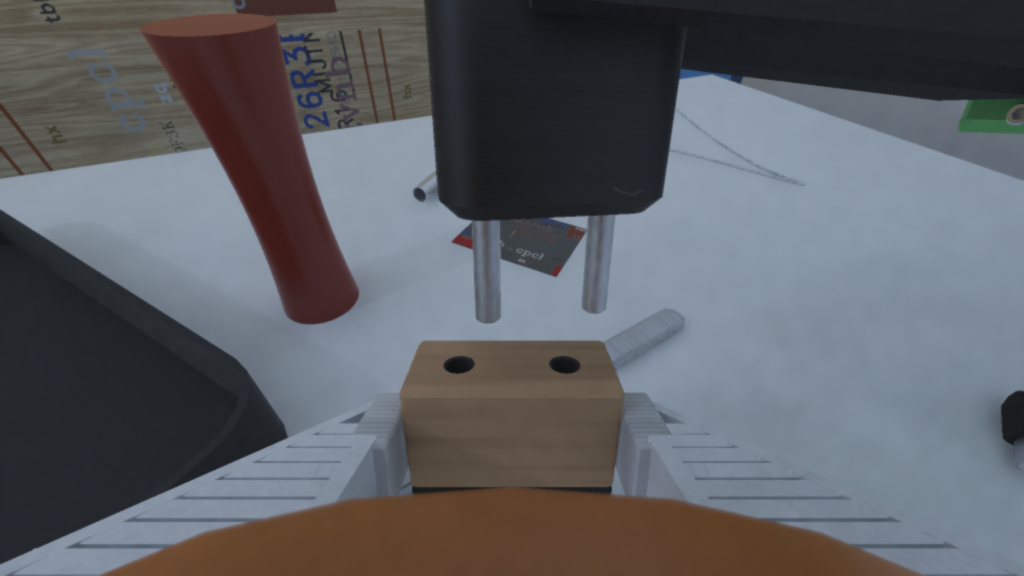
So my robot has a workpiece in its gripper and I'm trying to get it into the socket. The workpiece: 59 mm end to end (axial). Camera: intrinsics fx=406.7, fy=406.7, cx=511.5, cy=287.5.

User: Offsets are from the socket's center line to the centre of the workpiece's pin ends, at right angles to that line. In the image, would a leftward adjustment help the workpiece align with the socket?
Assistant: Yes

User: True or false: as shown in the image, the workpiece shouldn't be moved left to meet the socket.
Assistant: False

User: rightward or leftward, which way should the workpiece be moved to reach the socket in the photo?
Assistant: leftward

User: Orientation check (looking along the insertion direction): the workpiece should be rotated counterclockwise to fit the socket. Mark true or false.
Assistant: False

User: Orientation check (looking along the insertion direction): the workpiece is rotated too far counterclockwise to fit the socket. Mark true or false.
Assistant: True

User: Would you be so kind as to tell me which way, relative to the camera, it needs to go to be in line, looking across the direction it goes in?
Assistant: Toward the camera

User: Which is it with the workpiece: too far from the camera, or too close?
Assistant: Too far from the camera, 2.0 mm.
